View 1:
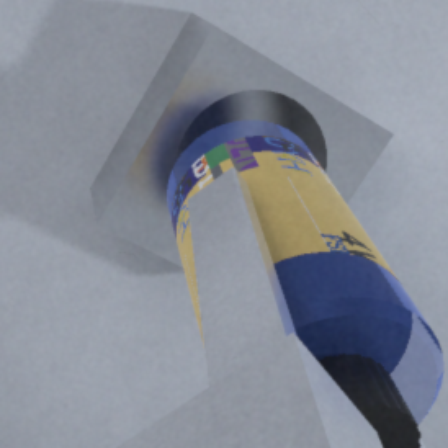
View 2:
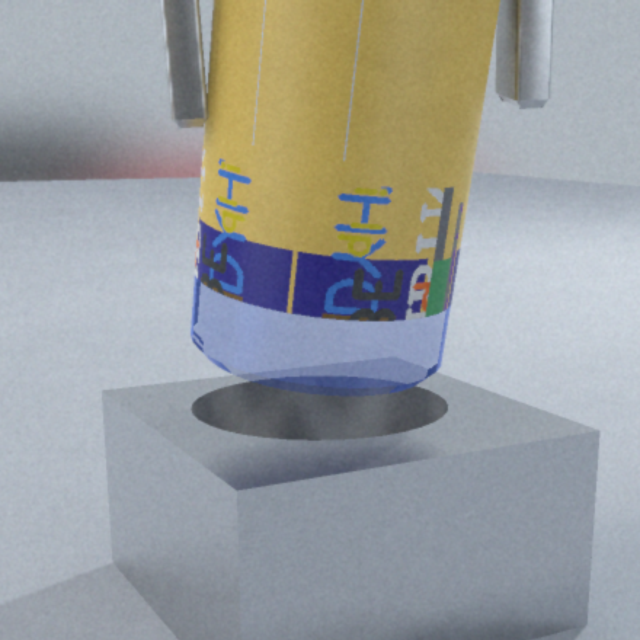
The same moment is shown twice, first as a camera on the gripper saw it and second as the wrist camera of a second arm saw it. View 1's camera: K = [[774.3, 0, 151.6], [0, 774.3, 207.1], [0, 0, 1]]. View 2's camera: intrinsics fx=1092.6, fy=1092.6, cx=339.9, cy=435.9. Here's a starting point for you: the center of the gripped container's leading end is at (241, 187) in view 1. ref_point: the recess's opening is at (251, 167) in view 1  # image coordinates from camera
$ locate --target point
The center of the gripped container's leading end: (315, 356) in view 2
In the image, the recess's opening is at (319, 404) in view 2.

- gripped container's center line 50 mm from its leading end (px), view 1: (291, 300)
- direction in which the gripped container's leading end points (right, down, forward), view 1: [-0.11, -0.48, 0.87]
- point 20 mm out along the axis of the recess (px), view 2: (319, 283)
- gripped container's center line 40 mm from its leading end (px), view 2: (346, 92)
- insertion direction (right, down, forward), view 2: [0.00, 0.96, 0.28]
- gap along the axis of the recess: 9 mm
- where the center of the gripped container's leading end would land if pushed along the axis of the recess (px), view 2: (316, 413)
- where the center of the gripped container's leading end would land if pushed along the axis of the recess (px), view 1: (233, 176)
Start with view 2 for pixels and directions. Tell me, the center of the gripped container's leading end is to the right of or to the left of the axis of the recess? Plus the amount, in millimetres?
left, 1 mm
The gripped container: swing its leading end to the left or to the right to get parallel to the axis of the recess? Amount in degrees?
right, 7 degrees
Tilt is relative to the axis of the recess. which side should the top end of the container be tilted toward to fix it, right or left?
left
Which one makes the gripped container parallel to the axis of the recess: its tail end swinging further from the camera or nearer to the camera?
further
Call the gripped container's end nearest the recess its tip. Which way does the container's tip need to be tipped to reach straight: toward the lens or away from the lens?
Toward the lens, by 6°.
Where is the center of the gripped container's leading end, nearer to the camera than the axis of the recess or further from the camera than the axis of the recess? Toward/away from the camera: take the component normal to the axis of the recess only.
nearer
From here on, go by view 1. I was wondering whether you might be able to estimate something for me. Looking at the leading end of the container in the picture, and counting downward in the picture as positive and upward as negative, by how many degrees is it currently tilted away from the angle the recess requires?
-9°
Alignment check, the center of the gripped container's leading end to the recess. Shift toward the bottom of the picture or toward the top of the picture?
up
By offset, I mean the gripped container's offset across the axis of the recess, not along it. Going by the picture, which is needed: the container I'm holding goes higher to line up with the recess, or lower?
higher
